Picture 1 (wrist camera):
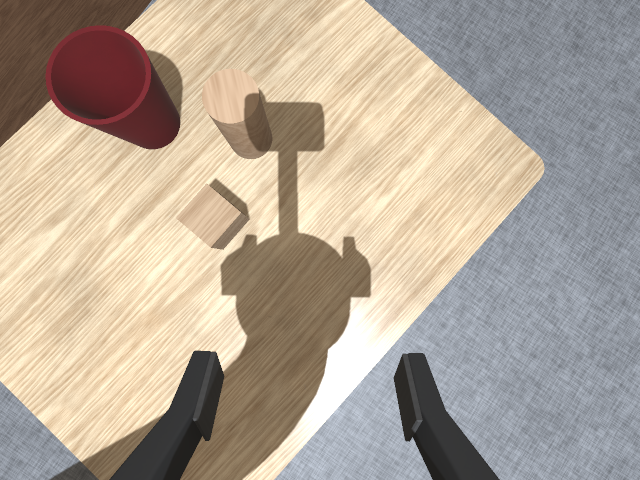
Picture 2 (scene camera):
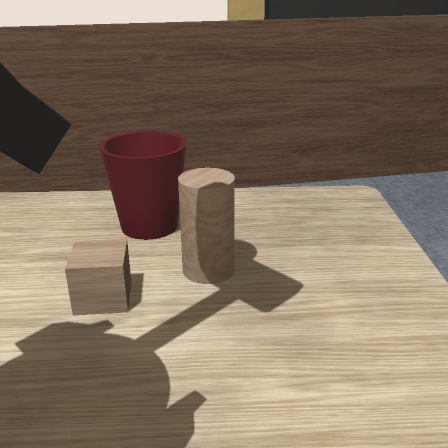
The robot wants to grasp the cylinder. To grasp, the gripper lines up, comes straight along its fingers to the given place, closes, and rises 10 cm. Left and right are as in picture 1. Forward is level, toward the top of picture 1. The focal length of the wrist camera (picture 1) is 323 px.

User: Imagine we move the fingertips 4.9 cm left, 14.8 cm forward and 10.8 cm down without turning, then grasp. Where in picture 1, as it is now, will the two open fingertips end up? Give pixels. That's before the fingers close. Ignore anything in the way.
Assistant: (199, 117) and (291, 119)

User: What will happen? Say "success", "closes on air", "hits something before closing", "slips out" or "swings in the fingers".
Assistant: success

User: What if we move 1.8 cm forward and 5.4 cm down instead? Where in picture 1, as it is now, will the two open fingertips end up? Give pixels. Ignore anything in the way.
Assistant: (248, 301) and (371, 303)

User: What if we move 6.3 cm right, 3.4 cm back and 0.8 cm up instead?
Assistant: (390, 467) and (578, 467)

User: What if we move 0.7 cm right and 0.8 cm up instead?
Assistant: (234, 370) and (421, 372)

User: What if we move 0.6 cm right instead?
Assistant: (237, 363) and (413, 365)
